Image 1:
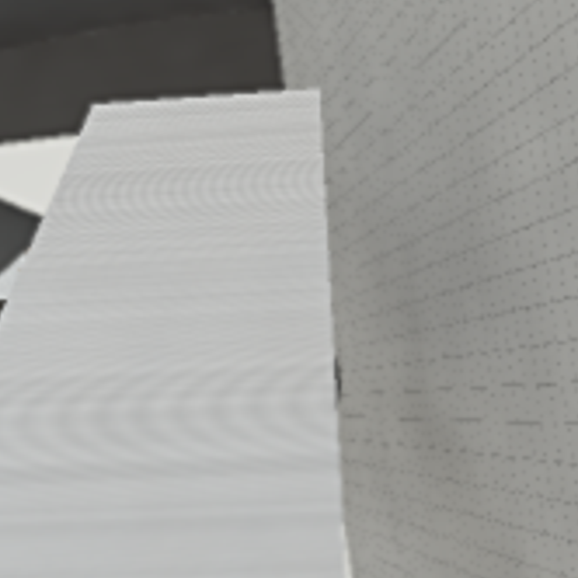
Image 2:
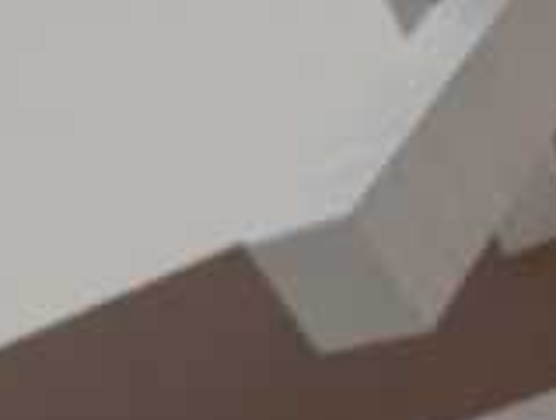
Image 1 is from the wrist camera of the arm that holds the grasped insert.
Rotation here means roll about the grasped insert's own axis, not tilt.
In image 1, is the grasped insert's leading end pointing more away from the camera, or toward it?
away
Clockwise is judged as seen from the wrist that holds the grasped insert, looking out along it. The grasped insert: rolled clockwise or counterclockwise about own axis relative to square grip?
counterclockwise
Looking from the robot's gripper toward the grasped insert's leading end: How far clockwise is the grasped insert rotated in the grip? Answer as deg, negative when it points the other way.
-8
